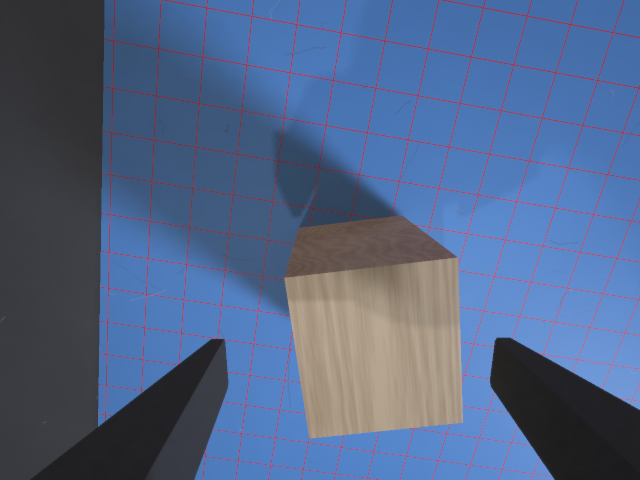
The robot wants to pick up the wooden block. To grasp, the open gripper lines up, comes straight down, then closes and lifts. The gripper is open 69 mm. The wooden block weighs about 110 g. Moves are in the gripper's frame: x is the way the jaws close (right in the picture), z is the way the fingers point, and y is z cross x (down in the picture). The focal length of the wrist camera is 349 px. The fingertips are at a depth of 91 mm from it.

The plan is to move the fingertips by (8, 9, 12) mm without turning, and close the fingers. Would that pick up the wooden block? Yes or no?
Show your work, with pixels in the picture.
Open fingertips: (265, 365) and (495, 364)
Their height above the table: 71 mm
Way in: clear.
Between the pads: nothing. They close 2 mm short of it.
Answer: No
